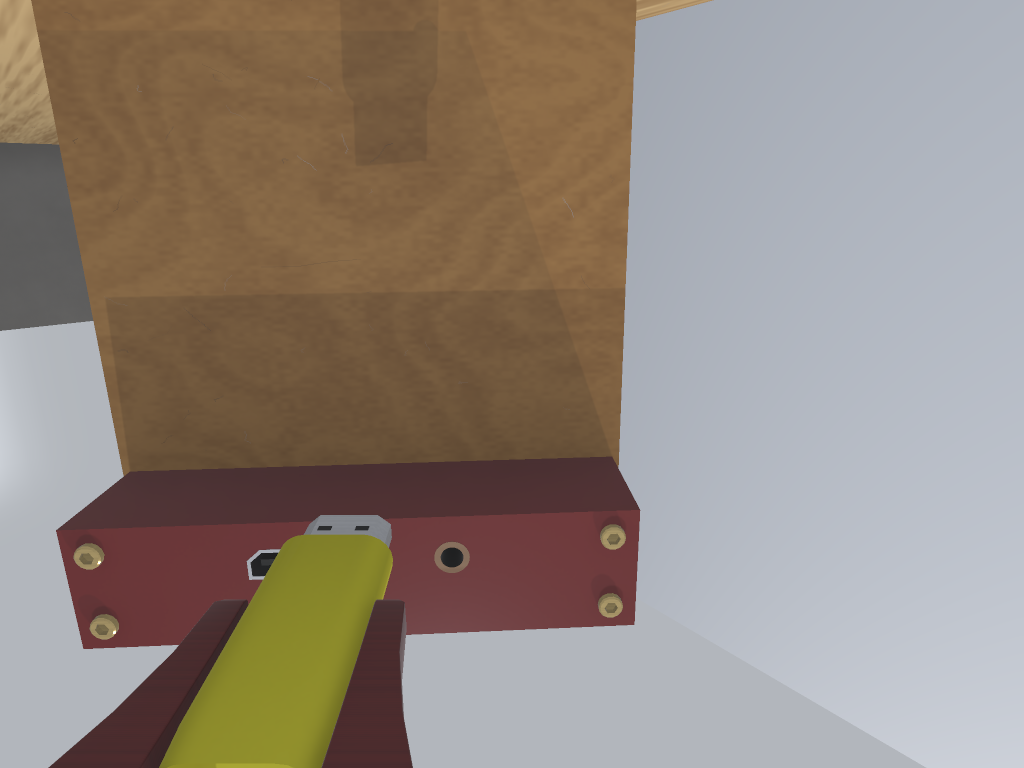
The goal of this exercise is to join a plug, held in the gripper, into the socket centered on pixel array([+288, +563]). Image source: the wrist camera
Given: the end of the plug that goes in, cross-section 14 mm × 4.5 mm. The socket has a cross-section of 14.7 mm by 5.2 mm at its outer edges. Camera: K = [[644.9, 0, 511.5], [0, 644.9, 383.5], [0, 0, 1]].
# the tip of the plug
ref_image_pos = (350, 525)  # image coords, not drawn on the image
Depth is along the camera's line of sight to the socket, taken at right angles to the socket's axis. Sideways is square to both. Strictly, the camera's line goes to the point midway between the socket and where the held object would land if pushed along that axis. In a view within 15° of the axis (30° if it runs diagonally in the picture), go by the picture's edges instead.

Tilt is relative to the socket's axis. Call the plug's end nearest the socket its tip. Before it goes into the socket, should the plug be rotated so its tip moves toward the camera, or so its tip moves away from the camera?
It should be rotated so its tip moves away from the camera.

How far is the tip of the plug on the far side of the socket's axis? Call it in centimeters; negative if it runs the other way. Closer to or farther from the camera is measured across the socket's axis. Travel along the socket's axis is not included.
-2.13

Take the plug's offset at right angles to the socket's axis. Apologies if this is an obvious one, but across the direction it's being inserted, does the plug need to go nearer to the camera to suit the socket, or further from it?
further

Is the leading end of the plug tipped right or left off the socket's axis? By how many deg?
Right, 1°
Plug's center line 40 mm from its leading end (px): (268, 719)
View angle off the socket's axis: 35°
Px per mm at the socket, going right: 5.1
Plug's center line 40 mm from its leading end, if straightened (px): (284, 699)
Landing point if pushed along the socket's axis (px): (364, 489)
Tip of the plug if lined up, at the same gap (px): (265, 608)
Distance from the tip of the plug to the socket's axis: 2.25 cm
